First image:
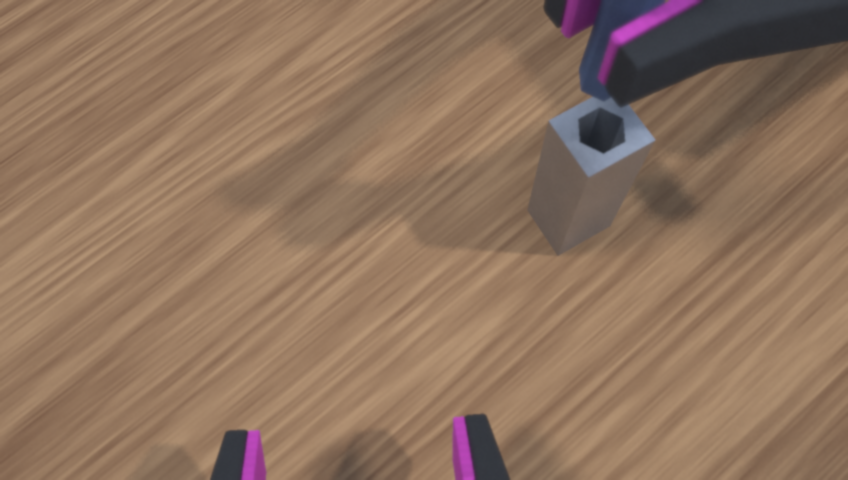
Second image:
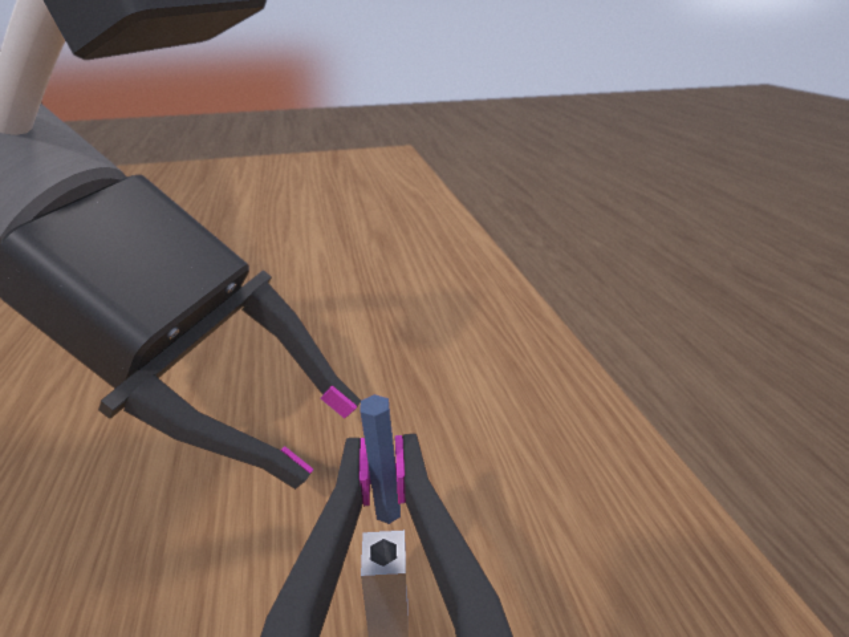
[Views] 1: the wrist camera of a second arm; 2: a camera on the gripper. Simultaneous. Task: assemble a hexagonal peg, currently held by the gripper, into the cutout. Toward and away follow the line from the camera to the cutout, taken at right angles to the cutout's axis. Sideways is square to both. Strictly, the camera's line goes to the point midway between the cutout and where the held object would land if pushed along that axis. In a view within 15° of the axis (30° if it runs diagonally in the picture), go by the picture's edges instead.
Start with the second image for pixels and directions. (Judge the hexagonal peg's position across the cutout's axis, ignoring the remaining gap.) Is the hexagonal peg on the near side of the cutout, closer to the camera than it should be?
No
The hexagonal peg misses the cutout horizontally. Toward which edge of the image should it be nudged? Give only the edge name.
left
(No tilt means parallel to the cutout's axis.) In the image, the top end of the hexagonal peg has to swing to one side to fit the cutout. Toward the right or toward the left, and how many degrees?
Toward the right, 2°
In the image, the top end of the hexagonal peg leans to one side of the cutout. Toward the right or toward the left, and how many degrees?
Toward the left, 2°
